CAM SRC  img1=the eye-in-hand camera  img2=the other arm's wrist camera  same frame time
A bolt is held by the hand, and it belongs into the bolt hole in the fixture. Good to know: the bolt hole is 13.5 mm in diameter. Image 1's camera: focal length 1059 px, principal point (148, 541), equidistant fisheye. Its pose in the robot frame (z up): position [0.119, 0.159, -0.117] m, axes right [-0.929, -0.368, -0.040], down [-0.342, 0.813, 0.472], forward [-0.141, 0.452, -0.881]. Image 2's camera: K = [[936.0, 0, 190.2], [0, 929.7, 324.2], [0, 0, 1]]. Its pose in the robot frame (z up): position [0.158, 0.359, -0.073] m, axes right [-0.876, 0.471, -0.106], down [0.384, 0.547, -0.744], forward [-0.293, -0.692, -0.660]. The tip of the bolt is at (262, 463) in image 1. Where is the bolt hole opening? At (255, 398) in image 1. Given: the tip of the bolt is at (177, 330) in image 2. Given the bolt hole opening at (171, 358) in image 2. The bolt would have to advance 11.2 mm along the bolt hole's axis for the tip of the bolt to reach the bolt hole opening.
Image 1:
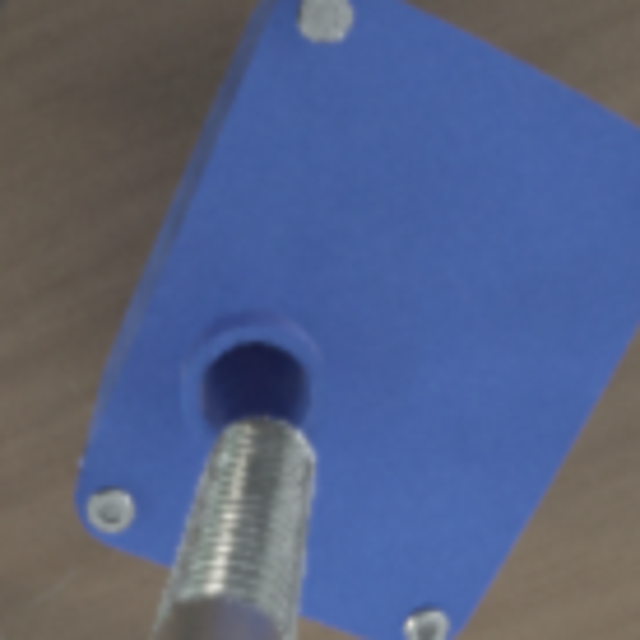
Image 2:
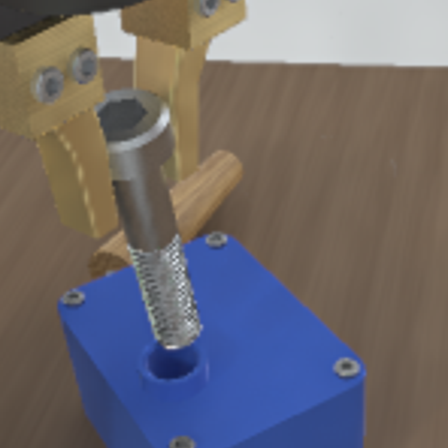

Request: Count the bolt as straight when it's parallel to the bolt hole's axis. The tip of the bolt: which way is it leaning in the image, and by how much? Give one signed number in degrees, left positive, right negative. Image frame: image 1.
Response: -9°
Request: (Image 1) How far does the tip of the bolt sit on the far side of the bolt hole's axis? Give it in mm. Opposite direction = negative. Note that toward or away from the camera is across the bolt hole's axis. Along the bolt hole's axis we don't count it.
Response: 3.5
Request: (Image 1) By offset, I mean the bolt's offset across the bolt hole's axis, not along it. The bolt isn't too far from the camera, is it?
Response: Yes, it is.
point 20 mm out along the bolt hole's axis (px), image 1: (266, 467)
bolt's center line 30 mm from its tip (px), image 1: (227, 622)
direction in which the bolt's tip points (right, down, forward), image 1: [0.19, -0.52, 0.83]
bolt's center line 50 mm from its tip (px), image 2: (137, 179)
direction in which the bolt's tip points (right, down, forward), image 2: [0.15, 0.63, 0.76]
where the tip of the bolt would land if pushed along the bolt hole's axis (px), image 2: (182, 363)
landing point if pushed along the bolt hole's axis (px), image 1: (256, 425)
